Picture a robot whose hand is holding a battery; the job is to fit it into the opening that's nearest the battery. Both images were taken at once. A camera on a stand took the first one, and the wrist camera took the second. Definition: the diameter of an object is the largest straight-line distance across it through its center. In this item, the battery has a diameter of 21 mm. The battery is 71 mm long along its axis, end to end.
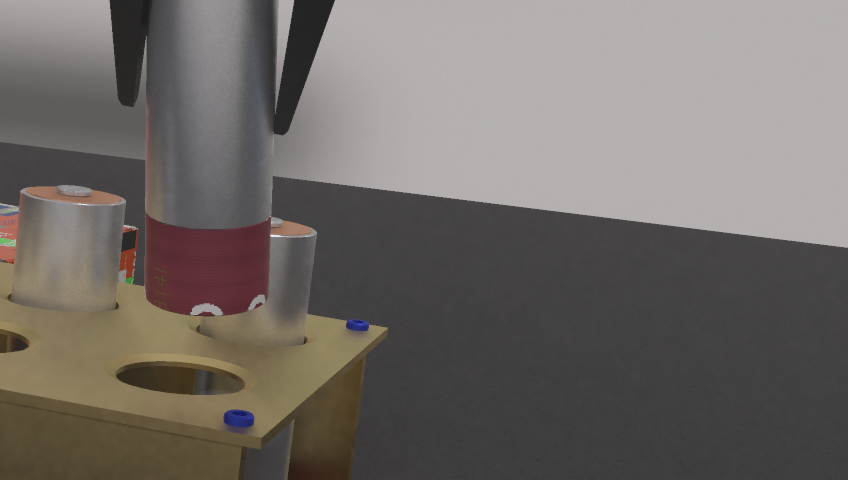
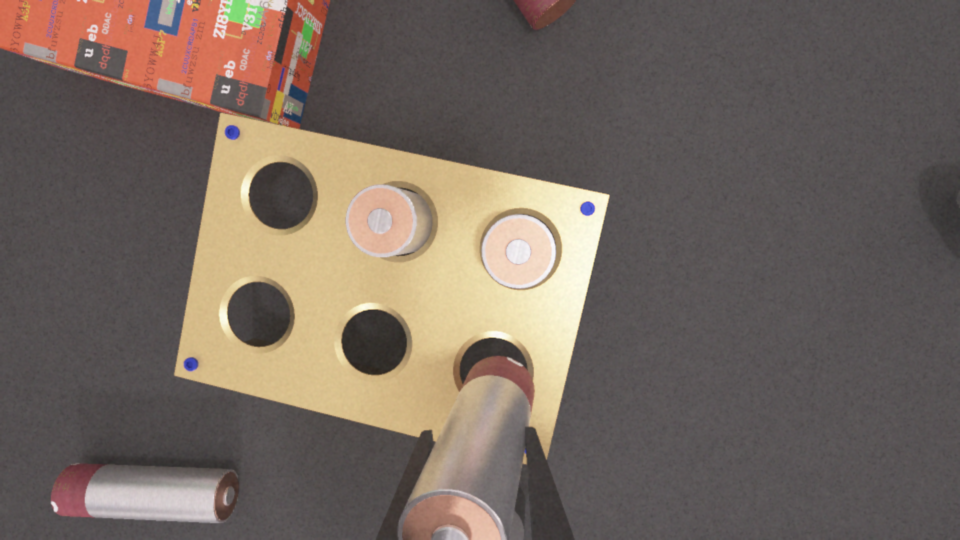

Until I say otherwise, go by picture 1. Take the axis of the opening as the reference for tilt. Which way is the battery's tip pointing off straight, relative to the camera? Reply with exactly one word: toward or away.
away

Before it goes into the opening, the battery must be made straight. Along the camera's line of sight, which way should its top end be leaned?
Away from the camera

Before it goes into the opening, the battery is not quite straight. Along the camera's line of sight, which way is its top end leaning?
Toward the camera

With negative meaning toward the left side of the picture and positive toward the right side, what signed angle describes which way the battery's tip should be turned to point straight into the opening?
-5°

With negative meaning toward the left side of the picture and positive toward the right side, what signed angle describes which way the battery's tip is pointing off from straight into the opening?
+5°

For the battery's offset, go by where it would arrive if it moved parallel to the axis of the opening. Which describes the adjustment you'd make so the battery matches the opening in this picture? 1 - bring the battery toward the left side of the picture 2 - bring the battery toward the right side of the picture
1

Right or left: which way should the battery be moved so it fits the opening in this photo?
left

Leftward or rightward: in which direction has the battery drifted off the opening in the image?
Rightward

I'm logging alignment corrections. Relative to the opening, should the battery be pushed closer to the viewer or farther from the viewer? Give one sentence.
It should be pushed farther from the viewer.

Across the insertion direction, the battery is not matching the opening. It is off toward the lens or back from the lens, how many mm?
Toward the lens, 2.0 mm.
